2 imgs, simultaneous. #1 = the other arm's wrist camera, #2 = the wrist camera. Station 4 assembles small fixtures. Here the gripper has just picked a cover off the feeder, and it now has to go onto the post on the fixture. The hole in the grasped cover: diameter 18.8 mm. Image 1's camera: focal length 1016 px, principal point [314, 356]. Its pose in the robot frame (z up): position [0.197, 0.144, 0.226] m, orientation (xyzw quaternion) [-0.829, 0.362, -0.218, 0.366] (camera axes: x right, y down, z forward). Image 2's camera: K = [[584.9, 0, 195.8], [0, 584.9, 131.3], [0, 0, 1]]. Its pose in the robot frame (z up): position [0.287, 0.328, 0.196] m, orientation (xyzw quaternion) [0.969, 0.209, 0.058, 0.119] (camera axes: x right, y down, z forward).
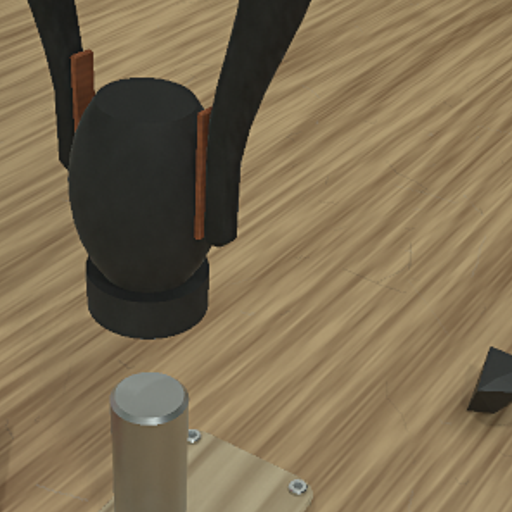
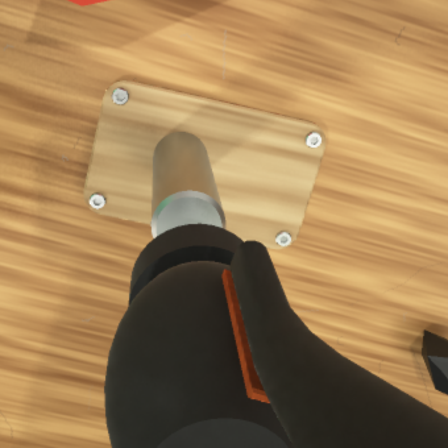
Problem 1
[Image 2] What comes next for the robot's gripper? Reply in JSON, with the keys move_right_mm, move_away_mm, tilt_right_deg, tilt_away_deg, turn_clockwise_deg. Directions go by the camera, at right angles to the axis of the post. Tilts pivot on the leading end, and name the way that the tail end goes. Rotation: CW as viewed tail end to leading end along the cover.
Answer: {"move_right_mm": -0.1, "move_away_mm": 0.1, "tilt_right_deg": 0, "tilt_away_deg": 0, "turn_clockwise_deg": 0}
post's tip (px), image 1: [149, 394]
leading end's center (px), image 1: [148, 302]
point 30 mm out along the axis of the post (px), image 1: [148, 292]
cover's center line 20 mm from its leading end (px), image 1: [147, 225]
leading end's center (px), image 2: [196, 283]
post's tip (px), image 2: [188, 227]
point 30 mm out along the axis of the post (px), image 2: [196, 291]
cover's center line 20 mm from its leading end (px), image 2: [203, 343]
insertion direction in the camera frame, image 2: [-0.06, -0.25, 0.97]
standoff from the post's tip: 27 mm
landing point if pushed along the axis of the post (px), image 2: [189, 227]
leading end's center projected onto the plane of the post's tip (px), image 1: [149, 394]
